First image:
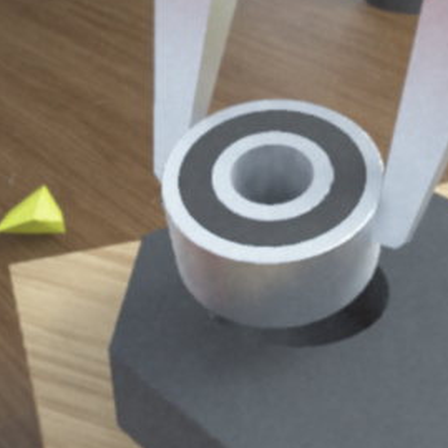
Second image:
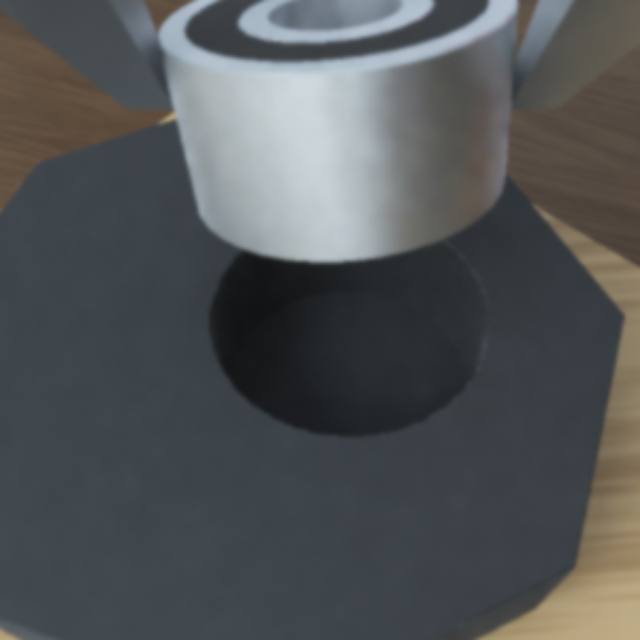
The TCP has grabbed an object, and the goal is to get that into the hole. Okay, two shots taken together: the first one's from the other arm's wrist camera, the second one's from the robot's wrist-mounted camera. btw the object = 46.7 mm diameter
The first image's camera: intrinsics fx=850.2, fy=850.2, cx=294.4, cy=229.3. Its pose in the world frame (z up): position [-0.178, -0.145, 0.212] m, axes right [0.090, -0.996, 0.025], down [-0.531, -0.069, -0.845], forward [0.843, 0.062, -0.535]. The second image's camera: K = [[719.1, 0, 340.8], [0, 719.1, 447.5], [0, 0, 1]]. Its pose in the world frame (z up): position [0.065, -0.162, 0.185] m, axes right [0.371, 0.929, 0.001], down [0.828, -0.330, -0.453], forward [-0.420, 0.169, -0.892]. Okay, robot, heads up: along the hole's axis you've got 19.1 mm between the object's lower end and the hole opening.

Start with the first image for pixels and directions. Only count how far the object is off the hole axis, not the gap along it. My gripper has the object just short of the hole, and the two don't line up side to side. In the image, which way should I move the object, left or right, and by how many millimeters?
Right, 4.5 mm
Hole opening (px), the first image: (295, 285)
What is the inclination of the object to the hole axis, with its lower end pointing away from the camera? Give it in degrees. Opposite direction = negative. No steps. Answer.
18
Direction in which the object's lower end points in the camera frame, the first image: [0.03, 0.64, 0.77]
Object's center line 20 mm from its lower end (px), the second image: (337, 35)
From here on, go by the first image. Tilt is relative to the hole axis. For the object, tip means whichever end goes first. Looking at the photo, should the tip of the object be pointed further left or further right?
It should be pointed further left.
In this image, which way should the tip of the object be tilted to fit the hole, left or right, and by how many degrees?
Left, 3 degrees
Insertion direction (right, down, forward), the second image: [0.00, 0.45, 0.89]
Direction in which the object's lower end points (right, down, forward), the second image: [0.09, 0.70, 0.71]
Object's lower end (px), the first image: (277, 242)
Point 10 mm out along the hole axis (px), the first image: (296, 252)
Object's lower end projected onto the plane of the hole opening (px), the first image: (276, 308)
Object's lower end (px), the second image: (348, 179)
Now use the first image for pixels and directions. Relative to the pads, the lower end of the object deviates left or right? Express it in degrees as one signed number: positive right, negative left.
-5
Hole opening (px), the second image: (350, 313)
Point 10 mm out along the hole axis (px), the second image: (350, 273)
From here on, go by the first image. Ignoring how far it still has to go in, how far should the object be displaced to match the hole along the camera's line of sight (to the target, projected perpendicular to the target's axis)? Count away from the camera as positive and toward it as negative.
+9.7 mm
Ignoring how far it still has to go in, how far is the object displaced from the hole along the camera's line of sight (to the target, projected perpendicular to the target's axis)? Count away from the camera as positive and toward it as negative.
-9.7 mm
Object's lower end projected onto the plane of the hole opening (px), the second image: (347, 264)
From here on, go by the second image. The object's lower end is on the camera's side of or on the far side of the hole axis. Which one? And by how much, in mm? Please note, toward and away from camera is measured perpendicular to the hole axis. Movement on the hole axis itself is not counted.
Far side, 10.7 mm
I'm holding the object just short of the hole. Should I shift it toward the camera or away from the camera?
I should shift it toward the camera.
